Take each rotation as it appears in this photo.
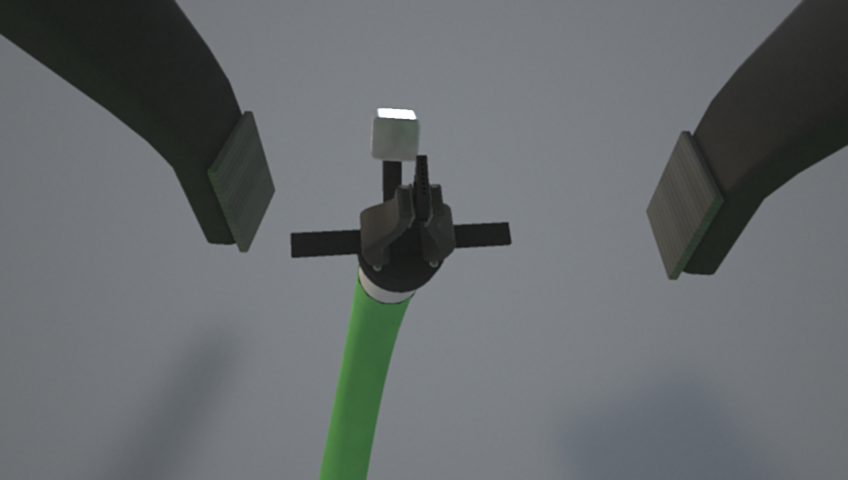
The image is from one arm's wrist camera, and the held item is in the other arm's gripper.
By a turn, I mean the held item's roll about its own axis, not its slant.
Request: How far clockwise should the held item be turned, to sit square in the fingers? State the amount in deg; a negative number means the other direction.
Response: -4
